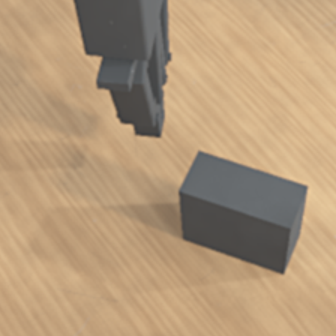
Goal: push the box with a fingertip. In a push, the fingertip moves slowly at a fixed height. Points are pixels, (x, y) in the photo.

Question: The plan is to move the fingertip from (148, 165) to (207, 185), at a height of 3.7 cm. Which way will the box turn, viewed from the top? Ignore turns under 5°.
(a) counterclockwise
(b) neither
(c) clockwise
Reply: b
